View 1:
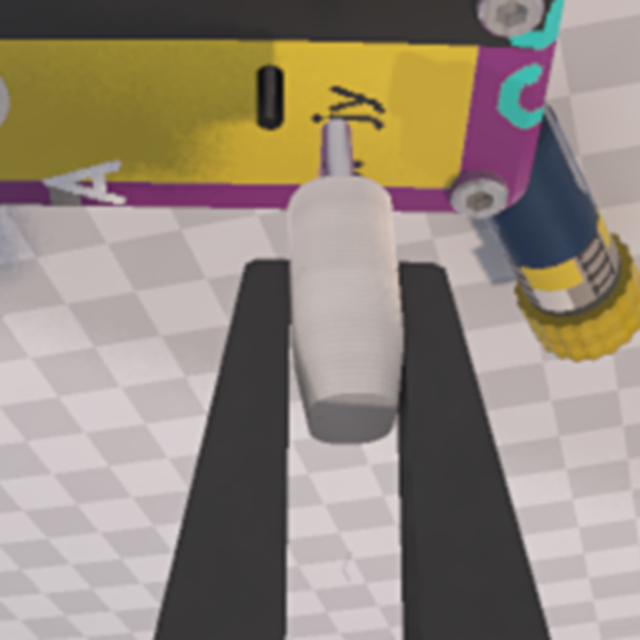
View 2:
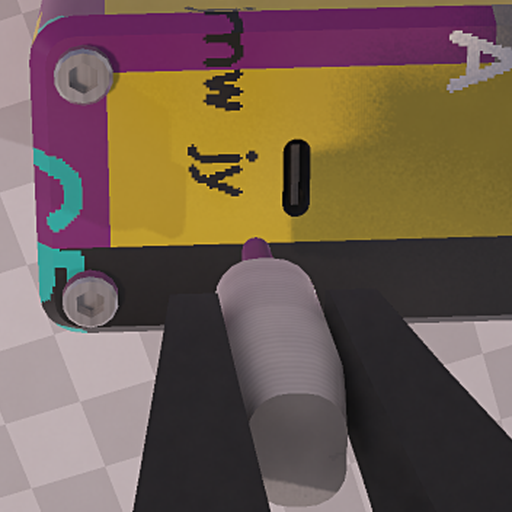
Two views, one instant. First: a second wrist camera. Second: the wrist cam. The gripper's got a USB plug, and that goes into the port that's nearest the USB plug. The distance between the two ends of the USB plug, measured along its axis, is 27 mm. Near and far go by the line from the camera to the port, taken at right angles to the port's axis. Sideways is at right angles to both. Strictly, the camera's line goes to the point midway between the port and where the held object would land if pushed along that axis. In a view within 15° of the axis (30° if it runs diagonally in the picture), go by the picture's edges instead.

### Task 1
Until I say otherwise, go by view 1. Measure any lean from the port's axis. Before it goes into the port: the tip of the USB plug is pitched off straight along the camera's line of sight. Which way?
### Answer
Toward the lens
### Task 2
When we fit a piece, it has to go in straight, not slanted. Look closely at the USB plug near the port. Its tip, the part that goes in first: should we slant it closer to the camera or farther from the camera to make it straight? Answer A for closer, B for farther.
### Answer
B
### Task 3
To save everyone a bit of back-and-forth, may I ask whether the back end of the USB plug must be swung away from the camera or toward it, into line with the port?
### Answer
Toward
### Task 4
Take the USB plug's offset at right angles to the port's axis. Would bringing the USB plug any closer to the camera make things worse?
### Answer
Yes
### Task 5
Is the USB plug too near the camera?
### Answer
Yes
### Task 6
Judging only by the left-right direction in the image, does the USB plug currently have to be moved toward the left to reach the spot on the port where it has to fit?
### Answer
Yes
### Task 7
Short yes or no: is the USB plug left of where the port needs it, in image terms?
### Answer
No
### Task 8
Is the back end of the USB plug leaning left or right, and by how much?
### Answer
Right, 2°
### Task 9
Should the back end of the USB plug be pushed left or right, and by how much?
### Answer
Left, 2°
